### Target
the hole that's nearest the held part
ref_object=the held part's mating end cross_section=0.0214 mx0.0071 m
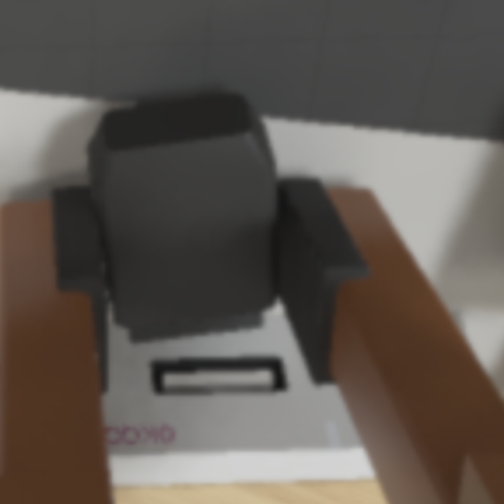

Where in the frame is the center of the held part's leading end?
(194, 320)
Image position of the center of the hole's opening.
(218, 375)
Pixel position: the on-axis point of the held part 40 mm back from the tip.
(176, 131)
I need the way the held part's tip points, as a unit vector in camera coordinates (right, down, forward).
[0.15, 0.74, 0.66]
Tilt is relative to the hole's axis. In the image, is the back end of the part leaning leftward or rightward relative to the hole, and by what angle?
Leftward, 7°
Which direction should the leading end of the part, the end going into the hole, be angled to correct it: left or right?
left
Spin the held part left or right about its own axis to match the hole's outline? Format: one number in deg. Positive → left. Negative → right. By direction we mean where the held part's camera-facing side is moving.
1
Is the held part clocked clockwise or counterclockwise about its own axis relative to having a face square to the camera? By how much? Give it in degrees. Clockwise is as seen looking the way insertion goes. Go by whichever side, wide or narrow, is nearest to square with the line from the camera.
Counterclockwise, 4 deg
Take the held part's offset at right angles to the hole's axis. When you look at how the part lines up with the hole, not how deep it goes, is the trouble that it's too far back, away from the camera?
Yes
